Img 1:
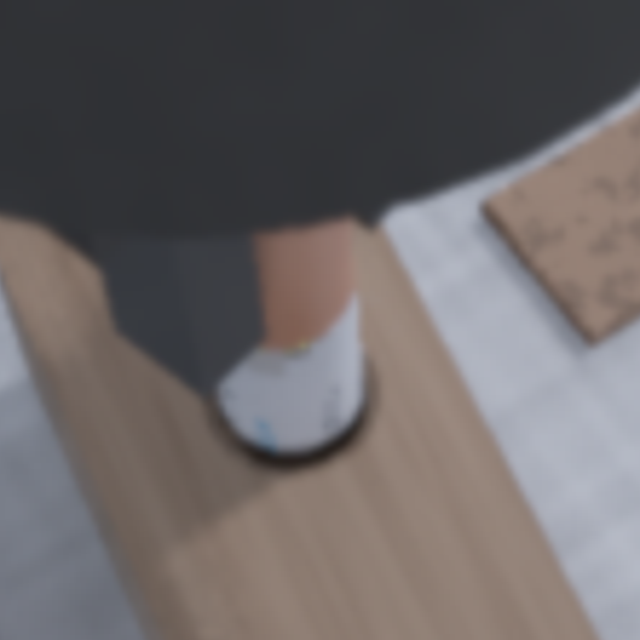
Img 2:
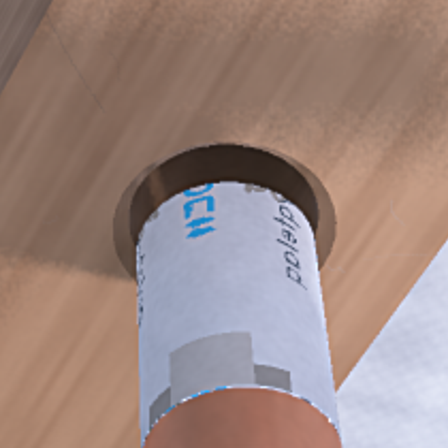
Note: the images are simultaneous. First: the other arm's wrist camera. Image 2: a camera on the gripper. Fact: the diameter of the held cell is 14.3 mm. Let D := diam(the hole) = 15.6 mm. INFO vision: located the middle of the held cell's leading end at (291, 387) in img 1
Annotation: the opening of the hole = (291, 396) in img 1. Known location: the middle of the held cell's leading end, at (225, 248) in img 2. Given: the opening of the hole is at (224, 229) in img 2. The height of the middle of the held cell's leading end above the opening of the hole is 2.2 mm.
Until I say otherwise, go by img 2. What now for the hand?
It's lined up and straight, so push it straight in.
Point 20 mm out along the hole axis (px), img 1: (279, 305)
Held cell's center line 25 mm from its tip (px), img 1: (276, 268)
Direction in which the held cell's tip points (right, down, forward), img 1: [0.00, 0.45, 0.89]
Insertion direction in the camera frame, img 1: [0.00, 0.45, 0.89]
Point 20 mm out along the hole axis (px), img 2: (236, 414)
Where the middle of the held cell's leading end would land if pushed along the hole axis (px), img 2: (224, 230)
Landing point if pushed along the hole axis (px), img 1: (292, 397)
